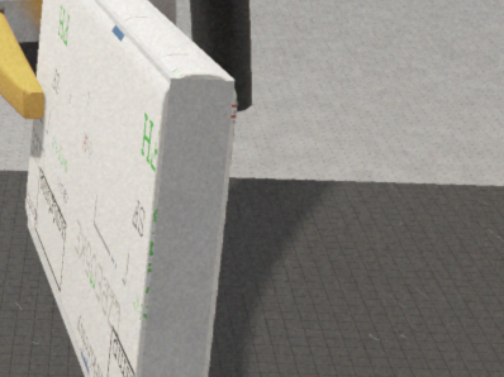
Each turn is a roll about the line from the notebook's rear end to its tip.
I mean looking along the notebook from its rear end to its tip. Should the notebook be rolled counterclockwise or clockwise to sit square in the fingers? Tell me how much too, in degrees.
Clockwise, 5°
